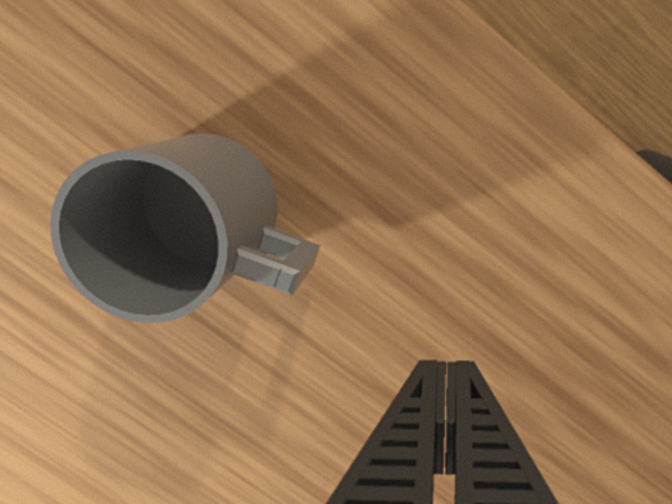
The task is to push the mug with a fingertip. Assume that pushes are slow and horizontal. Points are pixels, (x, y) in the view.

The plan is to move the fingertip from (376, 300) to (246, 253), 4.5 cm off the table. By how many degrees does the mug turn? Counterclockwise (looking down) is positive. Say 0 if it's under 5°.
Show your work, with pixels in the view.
In the view, it goes mostly left.
The center of mass is at (195, 221). Projected to the push's height, it's at (186, 227).
The push's line passes through the center of mass.
Pushing left, through the center of mass, slides it with almost no turn.
Answer: 0
